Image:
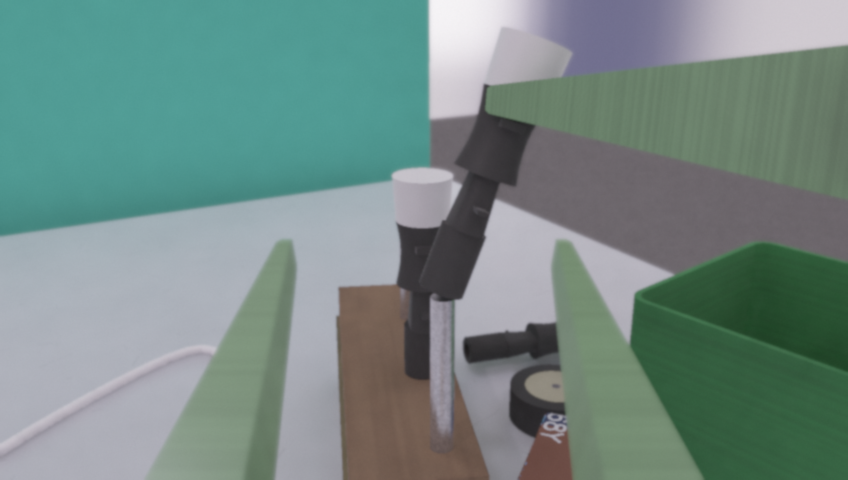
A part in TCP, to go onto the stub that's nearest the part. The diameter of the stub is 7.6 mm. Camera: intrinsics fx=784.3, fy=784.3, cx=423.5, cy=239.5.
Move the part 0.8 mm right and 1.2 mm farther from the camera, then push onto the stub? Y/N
No. Swing the part's top 20 deg left and 9 deg closer to the camera, pivoting on its leading end. Then make that move, and push it straight on.
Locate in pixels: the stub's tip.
(443, 297)
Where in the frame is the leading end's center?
(440, 290)
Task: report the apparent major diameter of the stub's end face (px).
25
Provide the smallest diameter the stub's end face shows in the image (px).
10
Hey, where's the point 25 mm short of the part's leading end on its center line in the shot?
(470, 212)
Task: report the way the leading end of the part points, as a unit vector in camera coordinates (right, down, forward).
[-0.35, 0.92, 0.18]
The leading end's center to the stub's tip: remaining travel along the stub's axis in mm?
2.6 mm
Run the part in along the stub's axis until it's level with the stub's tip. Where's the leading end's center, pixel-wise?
(440, 298)
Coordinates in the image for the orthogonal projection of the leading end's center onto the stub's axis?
(443, 288)
